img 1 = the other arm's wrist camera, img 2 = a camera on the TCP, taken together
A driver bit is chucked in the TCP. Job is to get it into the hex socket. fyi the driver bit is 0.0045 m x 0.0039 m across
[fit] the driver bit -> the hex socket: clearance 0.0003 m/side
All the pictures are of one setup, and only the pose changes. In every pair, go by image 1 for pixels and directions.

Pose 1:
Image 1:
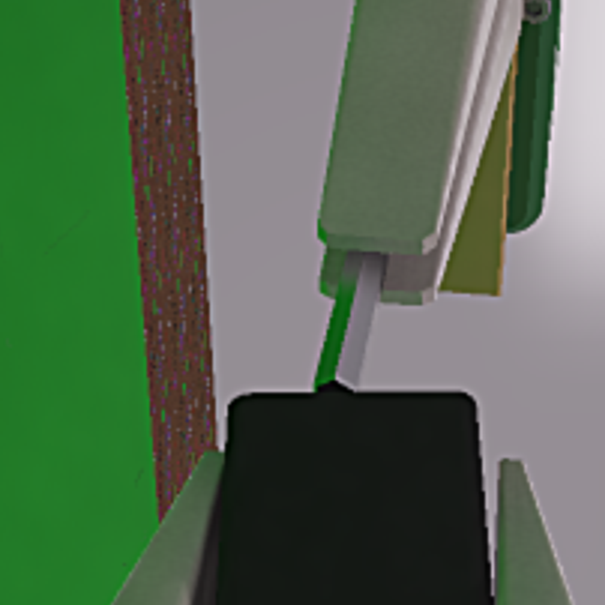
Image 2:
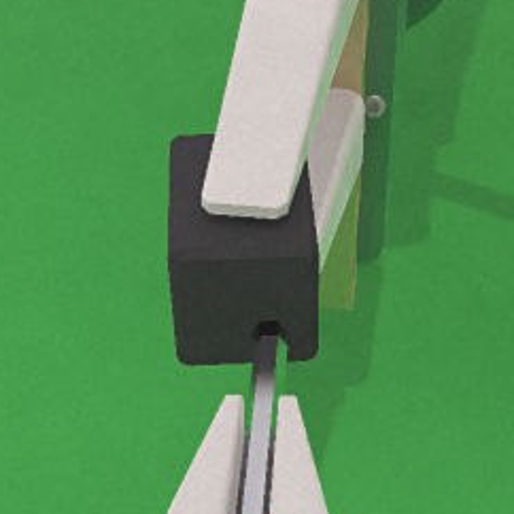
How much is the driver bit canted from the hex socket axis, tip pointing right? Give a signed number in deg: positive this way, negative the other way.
-9
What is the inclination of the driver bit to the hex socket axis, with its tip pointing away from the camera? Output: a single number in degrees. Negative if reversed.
-5
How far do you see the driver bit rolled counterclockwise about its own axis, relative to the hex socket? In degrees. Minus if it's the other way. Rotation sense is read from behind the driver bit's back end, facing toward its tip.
+2
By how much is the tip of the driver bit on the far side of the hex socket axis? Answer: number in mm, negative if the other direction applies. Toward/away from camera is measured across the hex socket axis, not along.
-0.1

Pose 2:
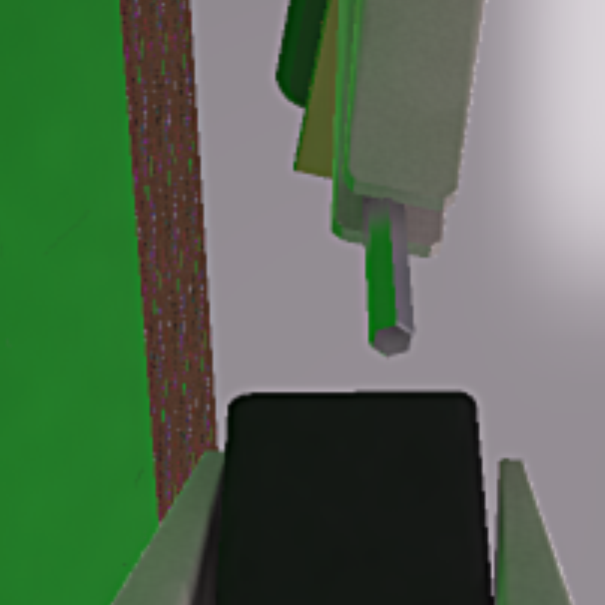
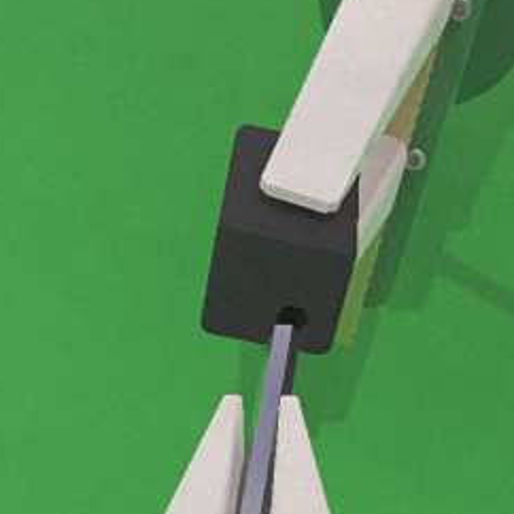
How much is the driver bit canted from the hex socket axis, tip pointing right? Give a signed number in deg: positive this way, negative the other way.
+1
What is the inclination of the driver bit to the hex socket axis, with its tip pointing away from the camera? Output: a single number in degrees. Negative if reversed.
-2
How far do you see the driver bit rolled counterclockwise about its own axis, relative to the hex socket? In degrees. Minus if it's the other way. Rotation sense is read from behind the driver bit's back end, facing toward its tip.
+12
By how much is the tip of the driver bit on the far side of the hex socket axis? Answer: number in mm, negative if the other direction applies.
+1.7

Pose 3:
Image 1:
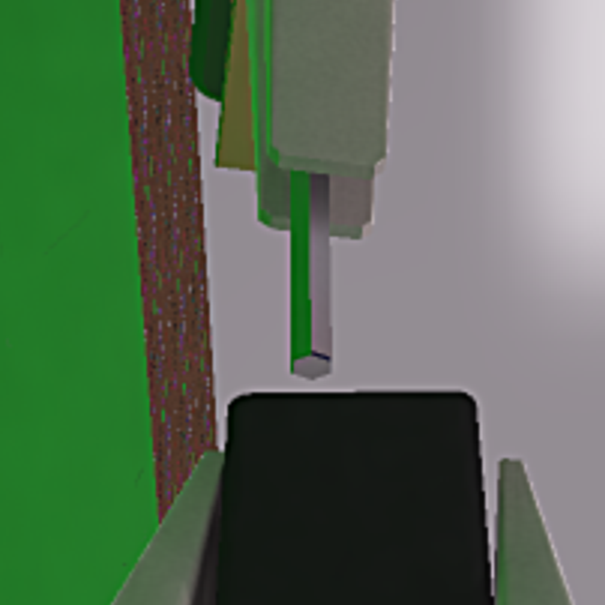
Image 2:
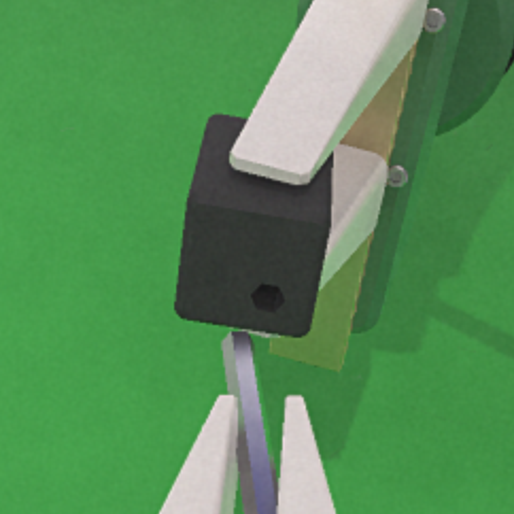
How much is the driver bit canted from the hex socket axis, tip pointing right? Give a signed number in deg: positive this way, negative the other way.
+1
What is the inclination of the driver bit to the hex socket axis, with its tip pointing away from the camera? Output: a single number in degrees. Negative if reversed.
+9
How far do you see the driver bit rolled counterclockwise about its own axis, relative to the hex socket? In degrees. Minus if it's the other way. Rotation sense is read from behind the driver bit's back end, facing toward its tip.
+1
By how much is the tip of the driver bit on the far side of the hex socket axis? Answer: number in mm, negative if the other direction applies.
+3.4
